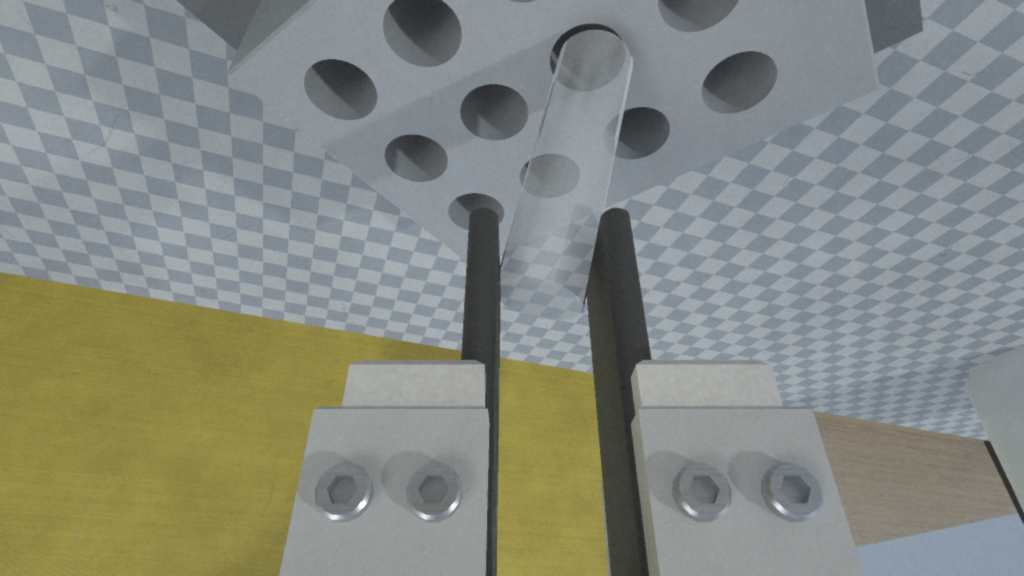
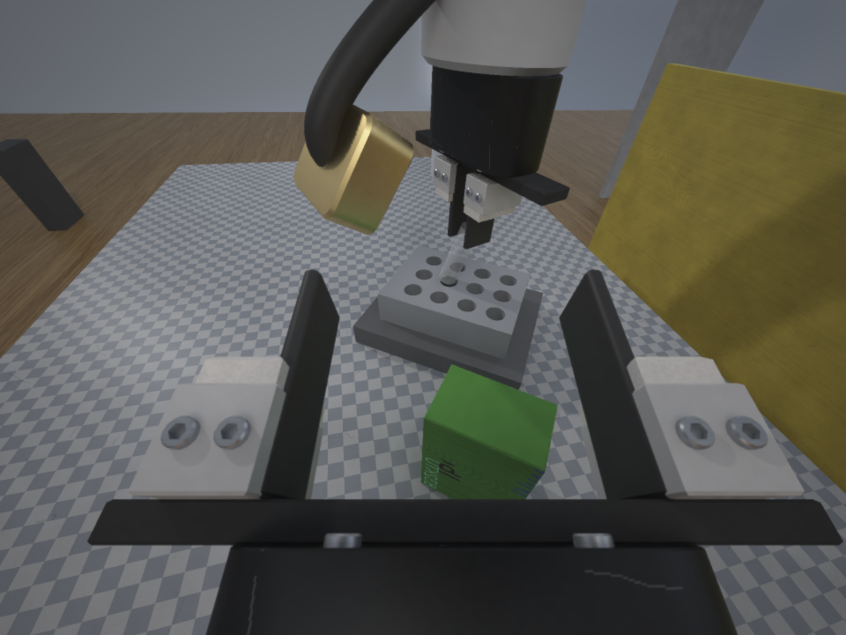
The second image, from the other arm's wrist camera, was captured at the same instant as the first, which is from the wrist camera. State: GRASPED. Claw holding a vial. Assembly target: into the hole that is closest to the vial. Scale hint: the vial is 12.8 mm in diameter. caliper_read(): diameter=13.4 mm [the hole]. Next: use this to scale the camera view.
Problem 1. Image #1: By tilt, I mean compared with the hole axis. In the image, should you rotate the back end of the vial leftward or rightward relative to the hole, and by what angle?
Rightward, 15°

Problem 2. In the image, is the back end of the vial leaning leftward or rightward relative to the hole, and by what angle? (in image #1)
Leftward, 15°

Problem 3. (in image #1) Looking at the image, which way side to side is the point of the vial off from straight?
Right

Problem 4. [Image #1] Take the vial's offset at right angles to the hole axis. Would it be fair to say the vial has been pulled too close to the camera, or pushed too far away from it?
pulled

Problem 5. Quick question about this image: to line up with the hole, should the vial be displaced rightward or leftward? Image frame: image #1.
It should be displaced leftward.

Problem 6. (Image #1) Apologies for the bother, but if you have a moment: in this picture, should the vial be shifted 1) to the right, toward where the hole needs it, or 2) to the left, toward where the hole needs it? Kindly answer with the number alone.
2

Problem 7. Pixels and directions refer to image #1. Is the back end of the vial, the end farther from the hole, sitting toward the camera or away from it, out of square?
Away from it

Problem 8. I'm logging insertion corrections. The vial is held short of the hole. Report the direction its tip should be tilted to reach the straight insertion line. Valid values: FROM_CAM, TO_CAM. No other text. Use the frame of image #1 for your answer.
FROM_CAM

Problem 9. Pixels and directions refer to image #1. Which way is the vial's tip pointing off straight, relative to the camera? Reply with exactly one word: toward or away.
toward
